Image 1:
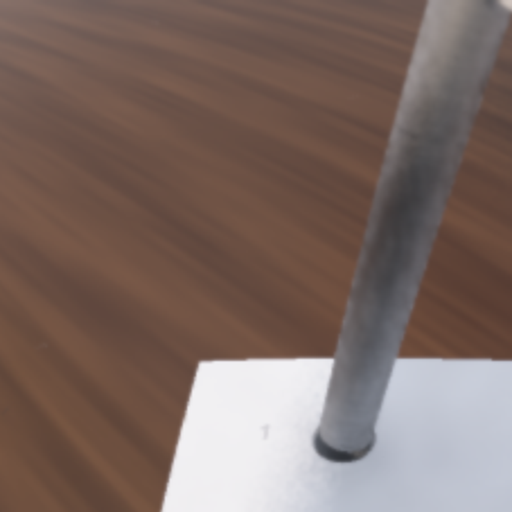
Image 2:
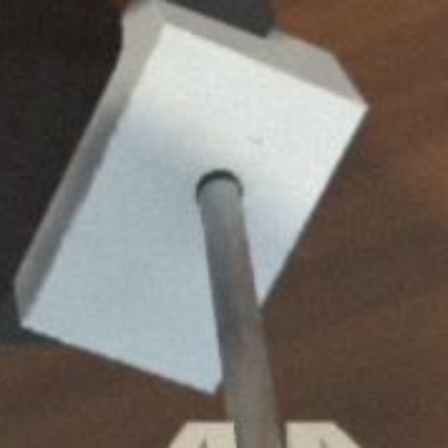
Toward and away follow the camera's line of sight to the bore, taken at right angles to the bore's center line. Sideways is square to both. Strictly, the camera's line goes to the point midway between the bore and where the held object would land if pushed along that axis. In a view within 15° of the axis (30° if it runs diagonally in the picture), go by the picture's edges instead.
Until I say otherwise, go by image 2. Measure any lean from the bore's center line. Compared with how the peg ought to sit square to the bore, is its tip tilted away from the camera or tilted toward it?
Toward it
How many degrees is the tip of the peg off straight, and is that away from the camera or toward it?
10°, toward the camera
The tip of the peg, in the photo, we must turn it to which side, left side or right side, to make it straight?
left
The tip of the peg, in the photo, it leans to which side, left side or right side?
right
